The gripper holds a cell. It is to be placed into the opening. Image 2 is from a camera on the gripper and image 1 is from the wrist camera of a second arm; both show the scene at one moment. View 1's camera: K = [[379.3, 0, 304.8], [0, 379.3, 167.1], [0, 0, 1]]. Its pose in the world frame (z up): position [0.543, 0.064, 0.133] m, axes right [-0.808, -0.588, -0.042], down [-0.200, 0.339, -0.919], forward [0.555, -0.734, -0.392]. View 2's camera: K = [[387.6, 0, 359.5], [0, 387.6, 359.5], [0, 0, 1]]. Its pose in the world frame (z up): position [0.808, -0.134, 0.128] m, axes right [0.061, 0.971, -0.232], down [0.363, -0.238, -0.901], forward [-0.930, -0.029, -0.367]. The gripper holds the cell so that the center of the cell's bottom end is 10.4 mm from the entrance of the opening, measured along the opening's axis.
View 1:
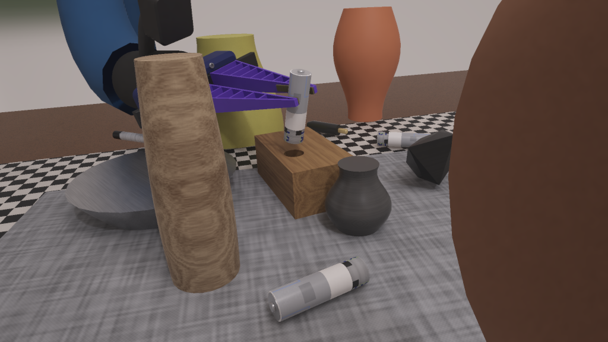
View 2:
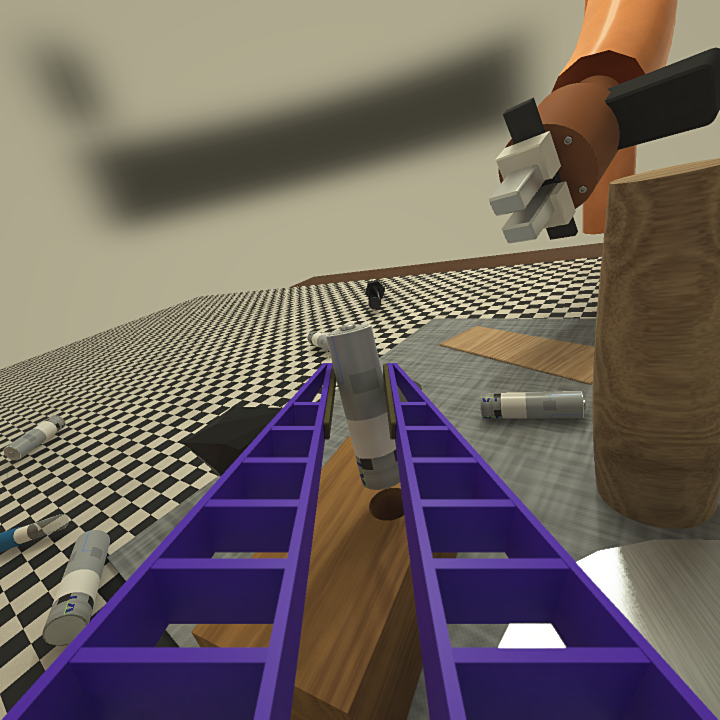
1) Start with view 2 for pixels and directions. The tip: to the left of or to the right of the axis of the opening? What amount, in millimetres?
0 mm
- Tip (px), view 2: (383, 478)

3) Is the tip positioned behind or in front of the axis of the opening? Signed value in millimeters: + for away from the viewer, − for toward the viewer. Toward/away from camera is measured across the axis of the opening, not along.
0
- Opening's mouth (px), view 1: (293, 153)
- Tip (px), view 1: (293, 139)
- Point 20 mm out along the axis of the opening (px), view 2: (377, 454)
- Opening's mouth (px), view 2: (390, 503)
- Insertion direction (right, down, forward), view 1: [0.04, 0.92, 0.39]
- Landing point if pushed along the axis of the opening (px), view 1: (294, 153)
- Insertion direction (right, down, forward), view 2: [0.23, 0.90, 0.37]
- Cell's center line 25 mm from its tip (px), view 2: (366, 406)
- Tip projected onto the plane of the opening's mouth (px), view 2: (390, 503)
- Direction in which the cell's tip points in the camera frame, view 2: [0.23, 0.96, 0.17]

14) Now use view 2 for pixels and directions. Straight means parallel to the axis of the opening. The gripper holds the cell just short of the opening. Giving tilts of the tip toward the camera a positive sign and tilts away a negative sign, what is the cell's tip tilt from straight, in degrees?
+12°

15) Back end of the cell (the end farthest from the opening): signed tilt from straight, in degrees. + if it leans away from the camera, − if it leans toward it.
12°
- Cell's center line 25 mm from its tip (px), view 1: (297, 107)

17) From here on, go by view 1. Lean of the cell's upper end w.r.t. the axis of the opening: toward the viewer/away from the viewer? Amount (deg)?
8° toward

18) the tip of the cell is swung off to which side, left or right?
left
